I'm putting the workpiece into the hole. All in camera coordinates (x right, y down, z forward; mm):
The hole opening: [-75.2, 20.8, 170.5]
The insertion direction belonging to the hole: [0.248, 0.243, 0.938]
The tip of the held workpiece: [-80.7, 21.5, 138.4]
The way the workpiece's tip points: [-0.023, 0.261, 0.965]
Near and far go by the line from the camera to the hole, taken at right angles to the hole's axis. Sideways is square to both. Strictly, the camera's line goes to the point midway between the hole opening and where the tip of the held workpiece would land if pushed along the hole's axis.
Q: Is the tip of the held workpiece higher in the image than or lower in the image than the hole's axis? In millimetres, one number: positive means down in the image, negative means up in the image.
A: 8
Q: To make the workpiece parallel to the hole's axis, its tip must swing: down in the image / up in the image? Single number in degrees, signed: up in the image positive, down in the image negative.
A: 3
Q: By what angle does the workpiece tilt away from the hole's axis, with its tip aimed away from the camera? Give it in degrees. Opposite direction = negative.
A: 15
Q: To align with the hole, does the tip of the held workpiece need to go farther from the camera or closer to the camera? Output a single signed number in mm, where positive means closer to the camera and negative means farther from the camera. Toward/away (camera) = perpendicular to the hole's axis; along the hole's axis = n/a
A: -4
